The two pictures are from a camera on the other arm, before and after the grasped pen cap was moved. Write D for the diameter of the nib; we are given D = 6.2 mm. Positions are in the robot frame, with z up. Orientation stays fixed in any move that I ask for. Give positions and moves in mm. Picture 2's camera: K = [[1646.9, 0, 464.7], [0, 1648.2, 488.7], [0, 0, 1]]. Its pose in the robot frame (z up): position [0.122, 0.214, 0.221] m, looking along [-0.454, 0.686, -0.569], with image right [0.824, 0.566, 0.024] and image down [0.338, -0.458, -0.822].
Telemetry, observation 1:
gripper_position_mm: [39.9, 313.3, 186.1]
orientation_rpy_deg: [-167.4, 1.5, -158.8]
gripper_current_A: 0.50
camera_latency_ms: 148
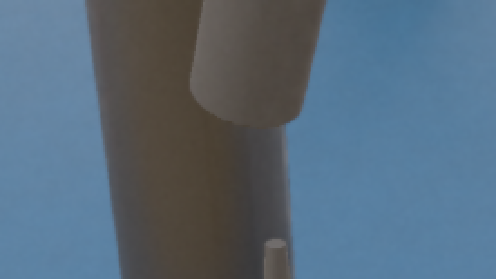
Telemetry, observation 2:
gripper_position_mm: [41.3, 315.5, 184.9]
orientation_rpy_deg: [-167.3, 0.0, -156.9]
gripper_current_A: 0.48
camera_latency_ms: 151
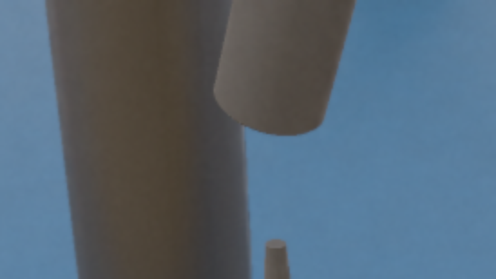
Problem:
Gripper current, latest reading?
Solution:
0.48 A
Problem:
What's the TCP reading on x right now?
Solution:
41.3
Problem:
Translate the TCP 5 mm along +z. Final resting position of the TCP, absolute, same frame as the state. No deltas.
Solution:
[41.3, 315.5, 189.9]
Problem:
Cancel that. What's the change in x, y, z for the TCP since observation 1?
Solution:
[1.4, 2.2, -1.2]
